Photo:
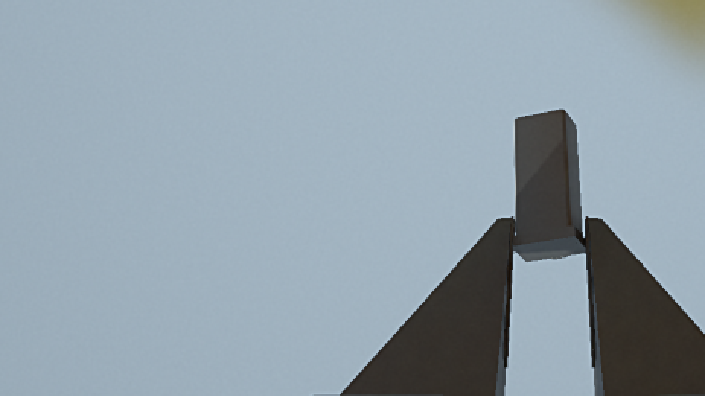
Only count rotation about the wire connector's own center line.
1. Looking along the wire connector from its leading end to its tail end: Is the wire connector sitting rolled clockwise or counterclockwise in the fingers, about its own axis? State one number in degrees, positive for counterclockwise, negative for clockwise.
-19
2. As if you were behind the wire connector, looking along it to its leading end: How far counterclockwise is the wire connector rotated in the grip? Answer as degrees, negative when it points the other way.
19
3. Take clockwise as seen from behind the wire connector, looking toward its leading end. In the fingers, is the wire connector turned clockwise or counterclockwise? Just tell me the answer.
Counterclockwise
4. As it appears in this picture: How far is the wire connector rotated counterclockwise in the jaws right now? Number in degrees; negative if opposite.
19
